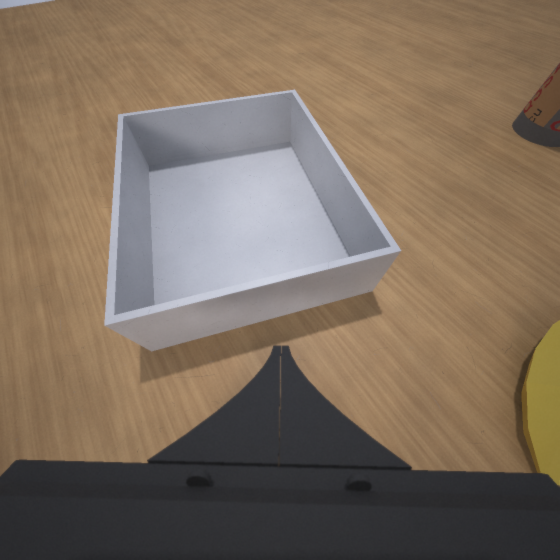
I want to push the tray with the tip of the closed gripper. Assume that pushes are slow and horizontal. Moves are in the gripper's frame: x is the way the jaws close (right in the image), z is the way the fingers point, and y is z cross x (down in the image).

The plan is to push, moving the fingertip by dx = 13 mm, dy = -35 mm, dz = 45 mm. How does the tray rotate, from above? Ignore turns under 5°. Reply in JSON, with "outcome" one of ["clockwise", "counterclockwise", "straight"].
{"outcome": "counterclockwise"}

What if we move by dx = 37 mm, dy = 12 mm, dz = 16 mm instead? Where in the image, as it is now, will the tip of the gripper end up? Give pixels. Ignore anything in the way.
[351, 349]

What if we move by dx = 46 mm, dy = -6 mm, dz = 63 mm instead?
[350, 283]

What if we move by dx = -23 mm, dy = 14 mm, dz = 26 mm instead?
[240, 339]

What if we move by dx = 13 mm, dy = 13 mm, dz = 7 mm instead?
[306, 362]

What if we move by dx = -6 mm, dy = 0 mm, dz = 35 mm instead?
[271, 310]

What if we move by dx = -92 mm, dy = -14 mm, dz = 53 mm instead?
[134, 274]

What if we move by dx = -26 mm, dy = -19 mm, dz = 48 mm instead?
[238, 269]

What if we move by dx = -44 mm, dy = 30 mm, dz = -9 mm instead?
[185, 413]
